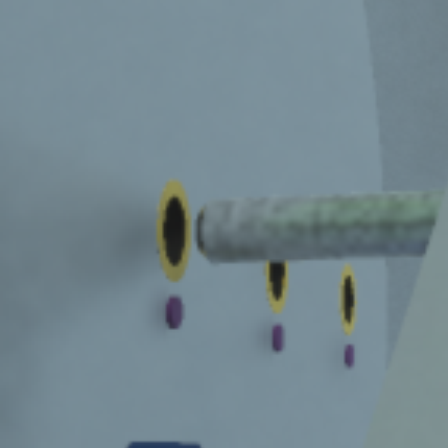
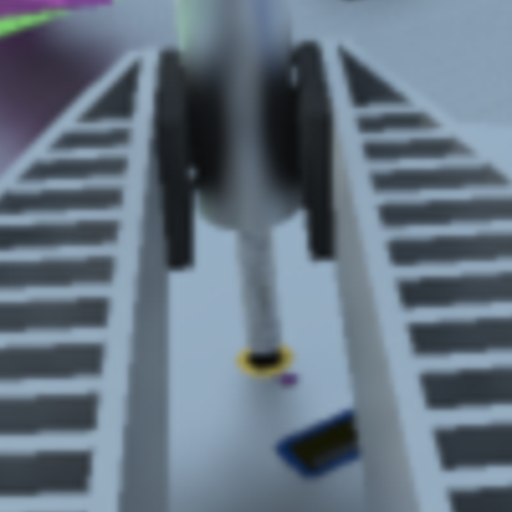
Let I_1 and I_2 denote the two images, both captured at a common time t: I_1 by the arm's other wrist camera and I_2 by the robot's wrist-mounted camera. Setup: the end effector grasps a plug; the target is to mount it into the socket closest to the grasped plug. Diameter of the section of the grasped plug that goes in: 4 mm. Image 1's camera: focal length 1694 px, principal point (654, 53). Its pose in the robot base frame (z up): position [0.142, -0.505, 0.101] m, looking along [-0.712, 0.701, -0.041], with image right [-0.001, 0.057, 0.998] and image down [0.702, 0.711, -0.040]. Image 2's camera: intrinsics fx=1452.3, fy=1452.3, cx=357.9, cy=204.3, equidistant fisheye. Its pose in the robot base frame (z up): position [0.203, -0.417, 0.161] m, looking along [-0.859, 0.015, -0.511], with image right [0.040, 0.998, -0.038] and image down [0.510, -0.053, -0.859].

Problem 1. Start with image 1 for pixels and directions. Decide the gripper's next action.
It's lined up and straight, so guide it straight in.
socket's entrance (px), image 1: (174, 230)
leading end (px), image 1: (202, 231)
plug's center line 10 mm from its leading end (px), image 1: (363, 225)
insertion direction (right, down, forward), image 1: [-1.00, 0.04, 0.04]
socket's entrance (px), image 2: (265, 358)
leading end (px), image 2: (264, 346)
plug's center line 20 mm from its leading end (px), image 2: (248, 186)
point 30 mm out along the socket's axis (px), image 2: (243, 113)
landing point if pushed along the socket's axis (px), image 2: (265, 359)
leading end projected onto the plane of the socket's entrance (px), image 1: (173, 232)
